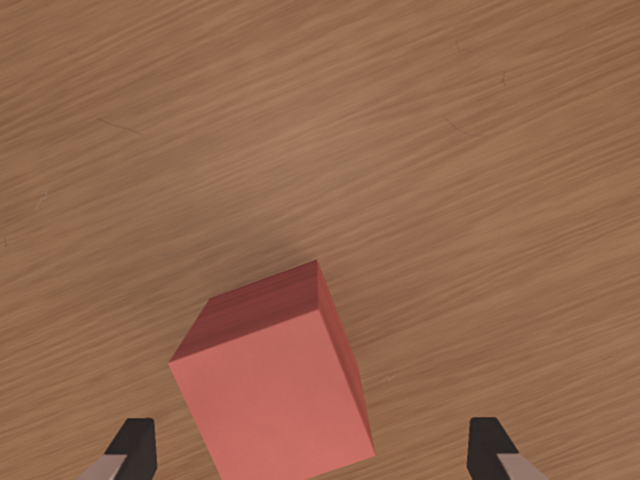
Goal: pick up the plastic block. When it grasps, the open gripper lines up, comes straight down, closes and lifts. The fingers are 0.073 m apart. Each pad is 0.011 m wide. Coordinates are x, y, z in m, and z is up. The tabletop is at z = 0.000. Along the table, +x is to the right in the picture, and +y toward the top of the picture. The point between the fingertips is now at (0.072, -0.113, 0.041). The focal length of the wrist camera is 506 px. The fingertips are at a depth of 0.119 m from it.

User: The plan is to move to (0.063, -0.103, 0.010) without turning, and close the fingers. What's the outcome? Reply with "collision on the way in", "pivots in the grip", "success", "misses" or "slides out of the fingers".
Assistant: success

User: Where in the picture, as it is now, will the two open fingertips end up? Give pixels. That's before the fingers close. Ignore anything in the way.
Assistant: (155, 350) and (406, 350)

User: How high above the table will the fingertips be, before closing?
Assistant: 0.010 m
